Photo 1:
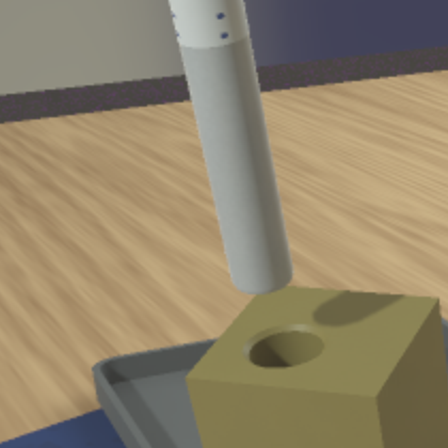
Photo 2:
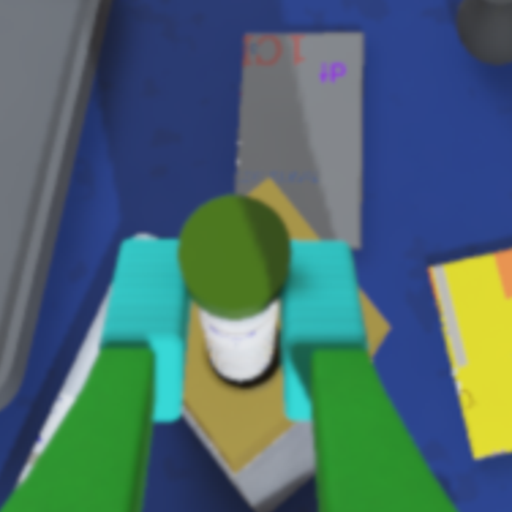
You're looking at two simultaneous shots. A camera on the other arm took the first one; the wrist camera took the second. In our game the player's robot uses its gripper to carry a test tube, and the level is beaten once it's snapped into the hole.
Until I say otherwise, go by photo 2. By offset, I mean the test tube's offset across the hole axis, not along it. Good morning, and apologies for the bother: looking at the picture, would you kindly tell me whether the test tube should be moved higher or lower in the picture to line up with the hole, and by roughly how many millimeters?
Higher, by 1.2 mm

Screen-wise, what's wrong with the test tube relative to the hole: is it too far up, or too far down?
It's too far down on the screen.

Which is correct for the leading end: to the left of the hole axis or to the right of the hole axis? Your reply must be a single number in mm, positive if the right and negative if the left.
-0.7
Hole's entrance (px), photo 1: [285, 345]
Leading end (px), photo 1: [263, 280]
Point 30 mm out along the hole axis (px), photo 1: [252, 175]
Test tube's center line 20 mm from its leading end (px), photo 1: [239, 162]
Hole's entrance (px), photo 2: [245, 348]
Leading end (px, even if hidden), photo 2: [240, 346]
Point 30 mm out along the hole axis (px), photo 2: [244, 321]
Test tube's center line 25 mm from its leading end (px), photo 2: [239, 323]
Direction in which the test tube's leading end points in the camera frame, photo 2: [-0.05, 0.39, 0.92]
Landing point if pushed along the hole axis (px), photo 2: [241, 356]
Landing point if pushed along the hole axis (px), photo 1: [277, 346]

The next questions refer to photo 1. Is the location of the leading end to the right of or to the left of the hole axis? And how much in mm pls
1.4 mm left

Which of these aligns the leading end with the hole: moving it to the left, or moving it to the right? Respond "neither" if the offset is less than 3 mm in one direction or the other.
neither
